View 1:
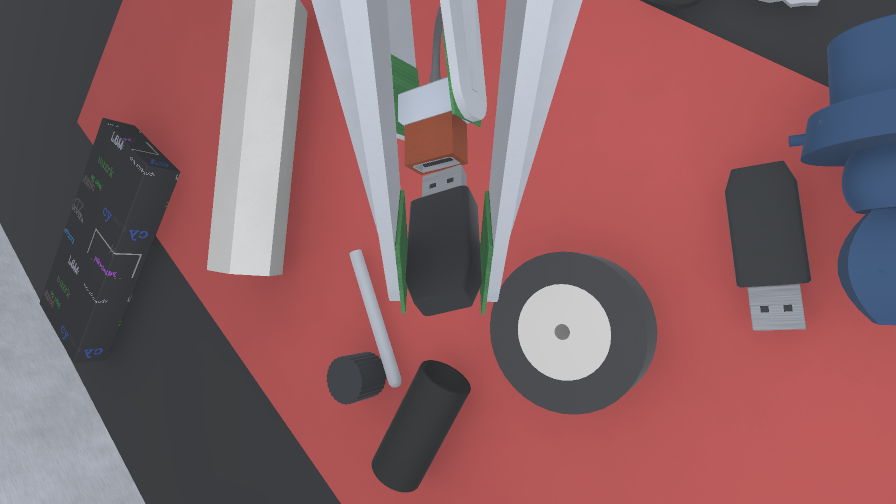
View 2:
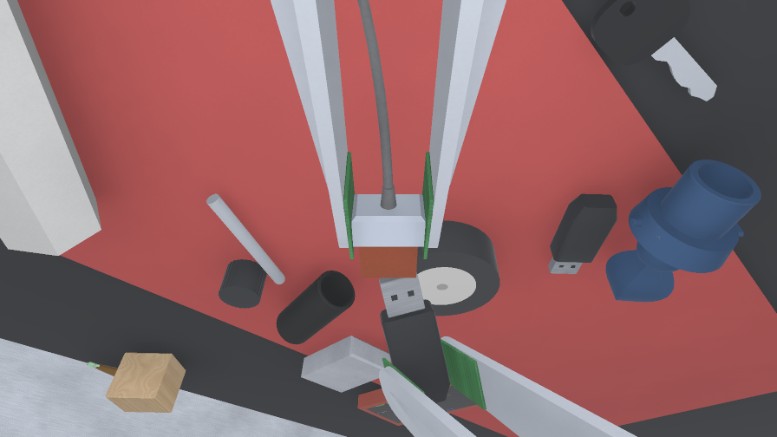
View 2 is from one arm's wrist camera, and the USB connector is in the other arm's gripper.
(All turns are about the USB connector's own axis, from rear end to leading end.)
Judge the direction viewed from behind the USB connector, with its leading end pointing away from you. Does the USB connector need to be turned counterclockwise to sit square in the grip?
No
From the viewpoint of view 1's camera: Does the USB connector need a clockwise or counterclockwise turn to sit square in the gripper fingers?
Clockwise
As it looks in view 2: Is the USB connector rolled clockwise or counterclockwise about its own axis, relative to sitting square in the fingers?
Clockwise
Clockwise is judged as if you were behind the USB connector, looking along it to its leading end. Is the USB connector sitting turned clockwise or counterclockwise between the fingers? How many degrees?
23° counterclockwise
